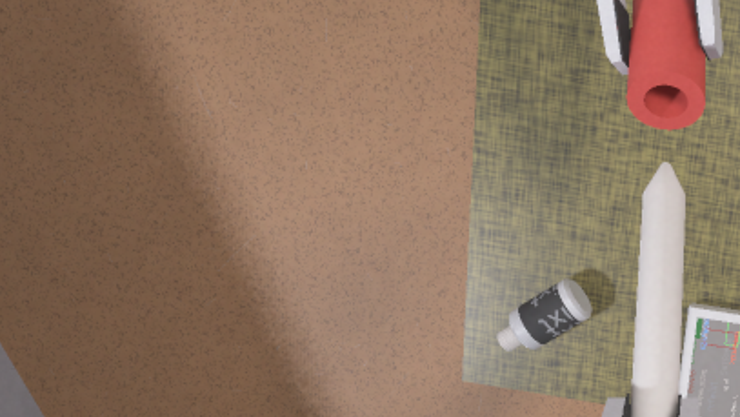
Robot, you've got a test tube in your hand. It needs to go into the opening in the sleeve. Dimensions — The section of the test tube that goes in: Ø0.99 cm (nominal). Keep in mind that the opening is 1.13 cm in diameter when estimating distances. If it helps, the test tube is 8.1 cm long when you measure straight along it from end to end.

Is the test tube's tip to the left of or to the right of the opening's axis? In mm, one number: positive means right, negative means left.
0.6
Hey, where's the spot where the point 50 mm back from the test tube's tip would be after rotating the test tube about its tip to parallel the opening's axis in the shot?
(658, 353)
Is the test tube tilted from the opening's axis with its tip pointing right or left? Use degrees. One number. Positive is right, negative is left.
0
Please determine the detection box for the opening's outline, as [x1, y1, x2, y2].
[644, 84, 688, 117]
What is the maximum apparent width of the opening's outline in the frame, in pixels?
44 px
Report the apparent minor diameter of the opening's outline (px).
33 px
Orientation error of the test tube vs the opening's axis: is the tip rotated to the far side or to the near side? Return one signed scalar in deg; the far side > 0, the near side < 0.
-1
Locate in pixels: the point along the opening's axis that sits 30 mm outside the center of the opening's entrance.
(662, 197)
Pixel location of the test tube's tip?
(665, 165)
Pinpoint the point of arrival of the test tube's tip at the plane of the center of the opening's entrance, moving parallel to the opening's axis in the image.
(668, 90)
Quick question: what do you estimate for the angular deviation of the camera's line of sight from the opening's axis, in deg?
46 deg
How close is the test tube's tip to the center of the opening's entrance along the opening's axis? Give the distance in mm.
23.6 mm
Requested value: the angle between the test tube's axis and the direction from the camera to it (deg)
51 deg
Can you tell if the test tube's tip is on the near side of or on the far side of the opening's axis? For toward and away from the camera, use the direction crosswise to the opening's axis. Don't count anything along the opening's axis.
Near side
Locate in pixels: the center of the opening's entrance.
(666, 101)
